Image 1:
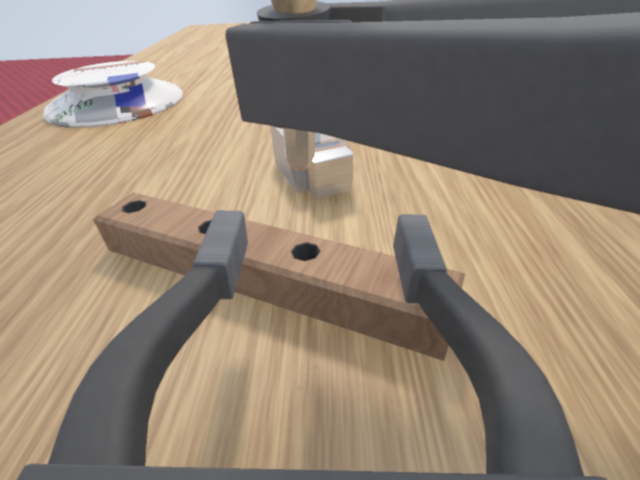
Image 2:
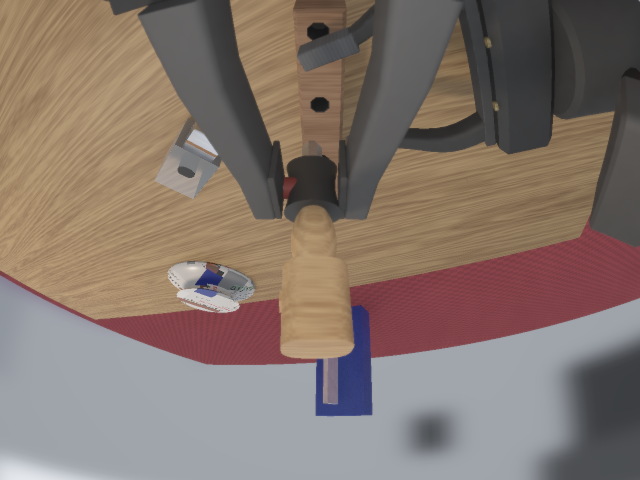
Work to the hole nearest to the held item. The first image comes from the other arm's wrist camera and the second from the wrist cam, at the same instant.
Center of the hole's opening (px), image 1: [305, 251]
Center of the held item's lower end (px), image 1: [300, 166]
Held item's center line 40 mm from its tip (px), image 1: [295, 30]
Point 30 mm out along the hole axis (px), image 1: [299, 181]
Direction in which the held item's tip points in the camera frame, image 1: [-0.01, 0.74, 0.67]
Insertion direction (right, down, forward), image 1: [0.04, 0.79, 0.61]
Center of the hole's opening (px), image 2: [319, 104]
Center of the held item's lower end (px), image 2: [311, 144]
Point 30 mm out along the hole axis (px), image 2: [319, 138]
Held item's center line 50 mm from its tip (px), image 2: [313, 223]
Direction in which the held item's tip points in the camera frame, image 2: [-0.03, -0.80, 0.59]
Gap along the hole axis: 33 mm
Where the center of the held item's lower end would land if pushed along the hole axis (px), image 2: [313, 106]
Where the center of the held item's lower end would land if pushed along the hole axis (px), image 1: [306, 244]
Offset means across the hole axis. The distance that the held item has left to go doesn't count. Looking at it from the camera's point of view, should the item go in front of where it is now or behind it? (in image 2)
front
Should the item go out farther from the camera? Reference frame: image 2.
No
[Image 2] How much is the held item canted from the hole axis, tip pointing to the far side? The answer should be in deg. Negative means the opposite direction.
5
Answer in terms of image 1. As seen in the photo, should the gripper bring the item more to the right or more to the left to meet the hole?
It should bring it more to the left.
